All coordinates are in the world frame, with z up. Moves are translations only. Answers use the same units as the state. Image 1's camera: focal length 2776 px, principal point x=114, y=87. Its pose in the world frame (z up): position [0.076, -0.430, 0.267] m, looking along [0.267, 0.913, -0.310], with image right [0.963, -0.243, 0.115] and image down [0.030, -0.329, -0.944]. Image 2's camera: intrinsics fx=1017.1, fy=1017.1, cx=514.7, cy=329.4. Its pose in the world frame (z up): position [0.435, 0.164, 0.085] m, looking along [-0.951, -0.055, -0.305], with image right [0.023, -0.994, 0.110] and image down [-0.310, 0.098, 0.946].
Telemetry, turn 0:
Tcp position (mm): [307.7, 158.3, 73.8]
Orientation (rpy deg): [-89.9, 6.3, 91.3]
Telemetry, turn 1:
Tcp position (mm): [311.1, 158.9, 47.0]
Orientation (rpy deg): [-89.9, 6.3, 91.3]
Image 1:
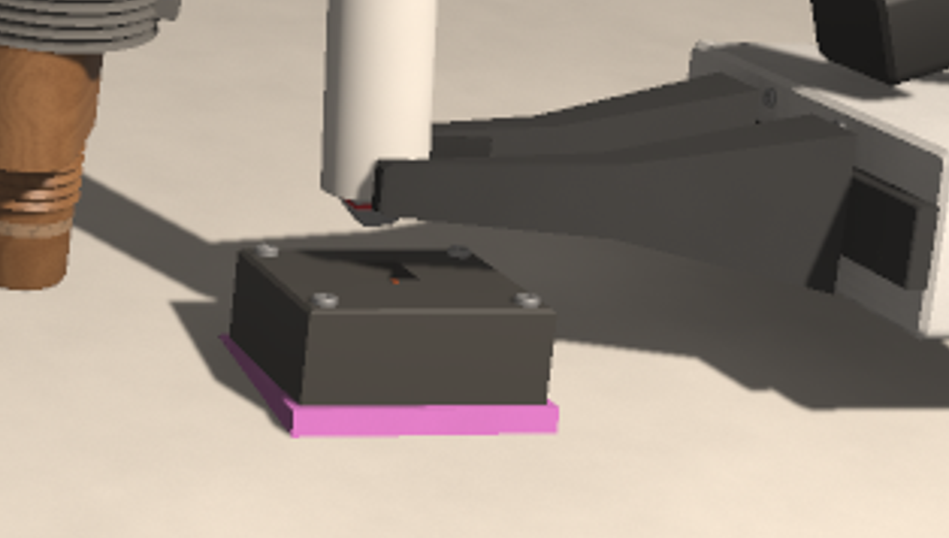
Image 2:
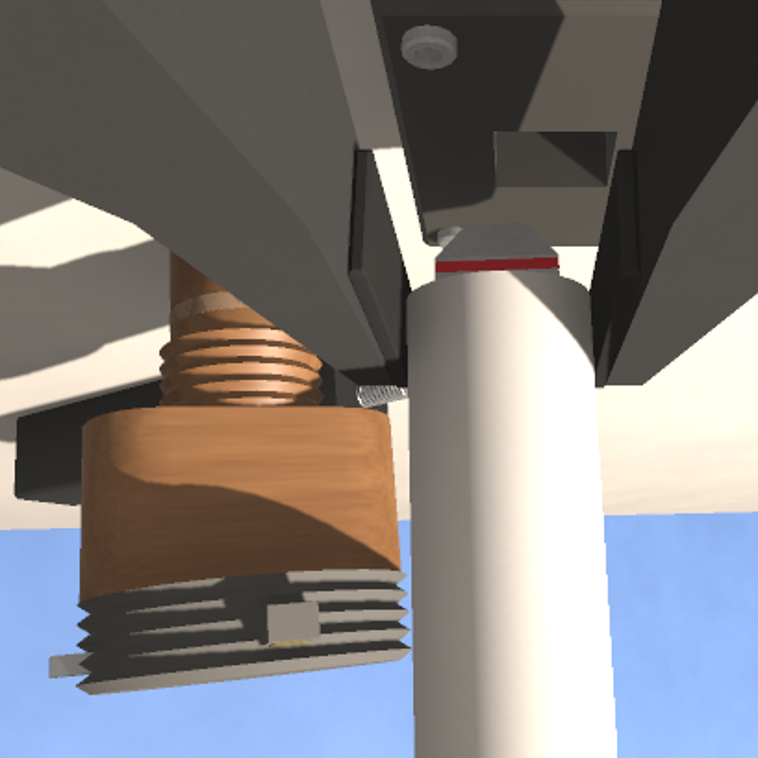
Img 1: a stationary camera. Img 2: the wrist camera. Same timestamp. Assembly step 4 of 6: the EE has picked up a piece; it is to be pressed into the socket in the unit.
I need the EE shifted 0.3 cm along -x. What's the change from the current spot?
[-3.0, 0.0, 0.0]
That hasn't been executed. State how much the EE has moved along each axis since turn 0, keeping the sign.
[3.4, 0.6, -26.8]
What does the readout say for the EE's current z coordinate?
47.0 mm
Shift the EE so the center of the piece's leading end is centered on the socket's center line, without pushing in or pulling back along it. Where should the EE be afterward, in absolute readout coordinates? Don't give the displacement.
[311.2, 151.6, 47.8]
